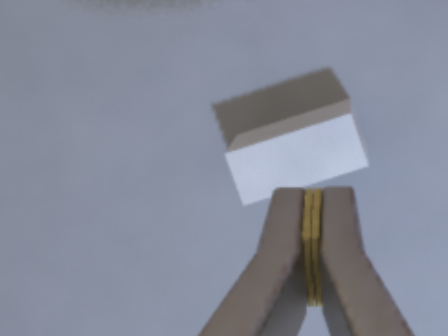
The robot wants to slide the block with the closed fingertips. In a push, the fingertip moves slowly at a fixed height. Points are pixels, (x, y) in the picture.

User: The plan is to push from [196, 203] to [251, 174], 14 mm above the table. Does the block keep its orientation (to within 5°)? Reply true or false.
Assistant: true
